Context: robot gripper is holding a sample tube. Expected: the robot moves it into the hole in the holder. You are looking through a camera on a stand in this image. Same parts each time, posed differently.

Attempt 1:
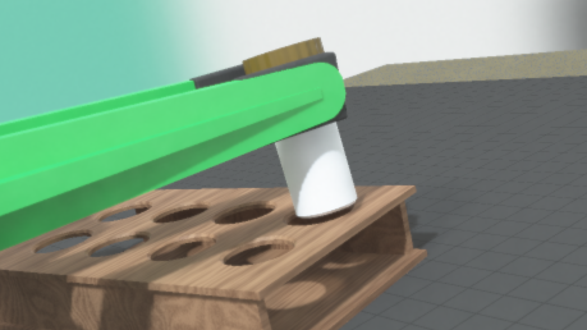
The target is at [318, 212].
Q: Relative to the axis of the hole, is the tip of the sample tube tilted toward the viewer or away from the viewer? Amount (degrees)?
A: Toward, 6.9°

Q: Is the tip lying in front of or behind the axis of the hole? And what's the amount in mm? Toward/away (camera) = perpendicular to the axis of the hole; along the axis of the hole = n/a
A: In front, 2.8 mm

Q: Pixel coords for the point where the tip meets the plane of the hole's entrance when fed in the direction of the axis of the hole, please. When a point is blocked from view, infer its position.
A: [328, 213]

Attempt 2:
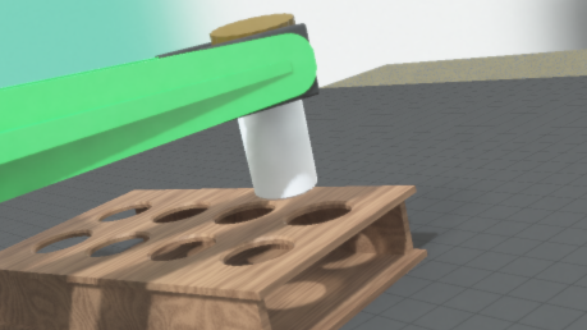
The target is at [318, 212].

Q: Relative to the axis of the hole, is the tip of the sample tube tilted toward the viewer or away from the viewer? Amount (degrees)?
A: Away, 6.4°

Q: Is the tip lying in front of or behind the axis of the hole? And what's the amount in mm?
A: In front, 3.3 mm

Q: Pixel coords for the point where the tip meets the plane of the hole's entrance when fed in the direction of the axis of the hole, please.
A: [294, 221]

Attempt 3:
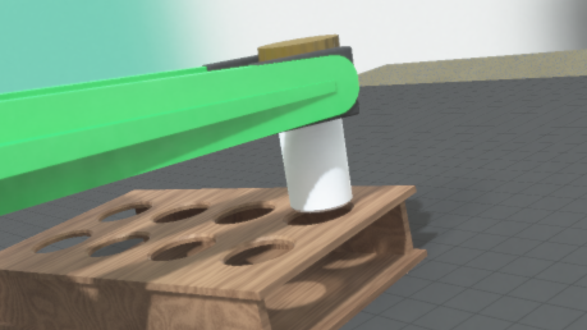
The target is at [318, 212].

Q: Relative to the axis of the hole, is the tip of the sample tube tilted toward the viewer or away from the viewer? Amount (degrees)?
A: Toward, 0.8°

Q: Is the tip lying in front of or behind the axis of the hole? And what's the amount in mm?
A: Behind, 0.8 mm

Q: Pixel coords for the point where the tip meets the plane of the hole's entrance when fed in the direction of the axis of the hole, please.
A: [323, 210]

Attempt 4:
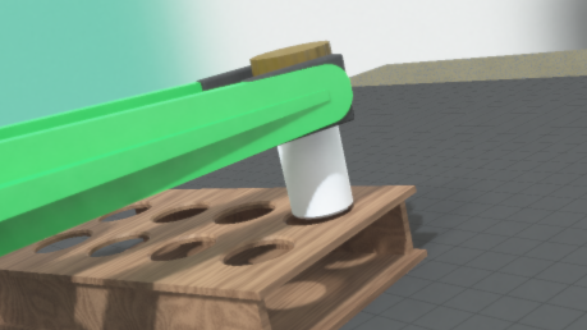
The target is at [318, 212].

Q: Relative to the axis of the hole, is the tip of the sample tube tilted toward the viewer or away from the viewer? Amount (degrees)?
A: 0.0°

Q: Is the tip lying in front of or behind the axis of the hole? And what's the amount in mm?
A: Behind, 2.0 mm

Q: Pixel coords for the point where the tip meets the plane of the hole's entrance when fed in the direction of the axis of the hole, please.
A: [323, 209]

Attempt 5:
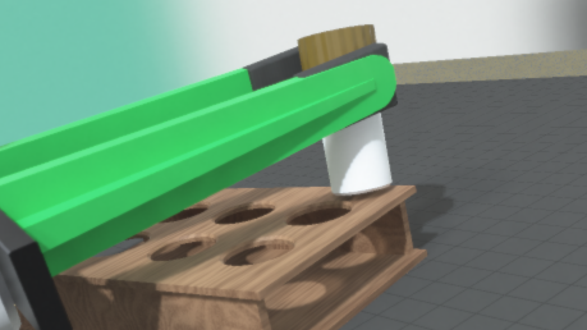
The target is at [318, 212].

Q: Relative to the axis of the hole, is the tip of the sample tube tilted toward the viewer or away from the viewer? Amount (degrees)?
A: Toward, 9.2°

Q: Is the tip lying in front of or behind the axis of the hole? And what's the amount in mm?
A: Behind, 9.6 mm

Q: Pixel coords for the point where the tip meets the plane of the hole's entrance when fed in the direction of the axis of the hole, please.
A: [363, 194]

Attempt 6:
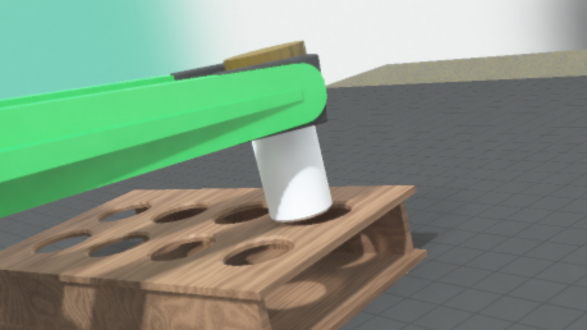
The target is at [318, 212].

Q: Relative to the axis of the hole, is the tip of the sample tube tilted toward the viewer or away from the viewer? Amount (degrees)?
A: Toward, 1.8°

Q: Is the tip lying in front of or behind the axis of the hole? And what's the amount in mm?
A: In front, 3.1 mm

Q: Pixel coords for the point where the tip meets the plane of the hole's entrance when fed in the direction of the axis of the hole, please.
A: [303, 218]
